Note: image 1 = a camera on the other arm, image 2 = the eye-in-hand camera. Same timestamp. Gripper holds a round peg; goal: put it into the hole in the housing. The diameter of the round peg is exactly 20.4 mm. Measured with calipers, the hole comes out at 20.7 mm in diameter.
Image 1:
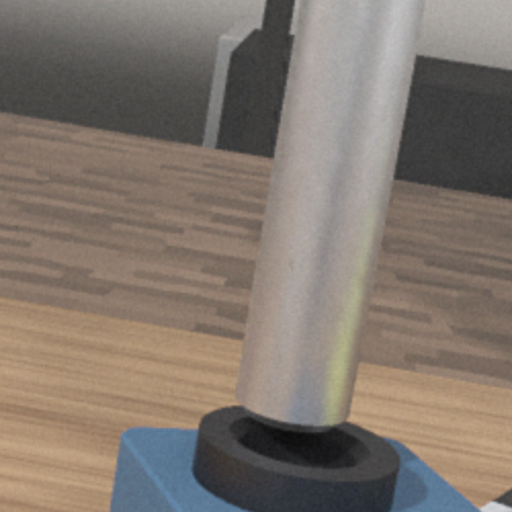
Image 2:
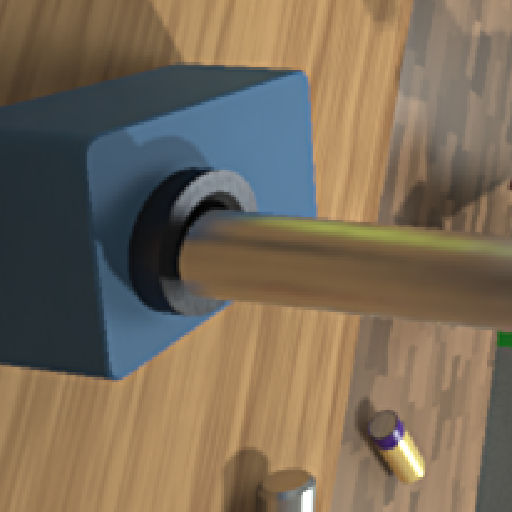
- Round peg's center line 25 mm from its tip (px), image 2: (299, 261)
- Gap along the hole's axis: 2.4 mm
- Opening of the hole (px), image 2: (213, 242)
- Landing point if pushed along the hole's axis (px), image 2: (195, 251)
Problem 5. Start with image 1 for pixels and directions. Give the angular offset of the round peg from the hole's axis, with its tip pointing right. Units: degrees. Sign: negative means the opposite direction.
0
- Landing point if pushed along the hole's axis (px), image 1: (287, 427)
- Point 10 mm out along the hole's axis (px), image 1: (309, 386)
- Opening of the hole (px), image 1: (299, 440)
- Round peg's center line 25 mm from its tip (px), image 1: (313, 278)
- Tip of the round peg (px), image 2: (204, 251)
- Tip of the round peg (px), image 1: (289, 415)
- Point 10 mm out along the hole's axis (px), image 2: (249, 245)
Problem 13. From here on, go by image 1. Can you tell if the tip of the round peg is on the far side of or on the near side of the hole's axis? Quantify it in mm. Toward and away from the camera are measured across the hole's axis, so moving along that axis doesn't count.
5.6 mm to the far side
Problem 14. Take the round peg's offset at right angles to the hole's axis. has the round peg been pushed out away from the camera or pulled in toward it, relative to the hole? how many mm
pushed out away from the camera, 5.6 mm
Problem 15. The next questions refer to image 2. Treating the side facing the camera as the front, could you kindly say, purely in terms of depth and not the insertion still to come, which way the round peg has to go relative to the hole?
Toward the back
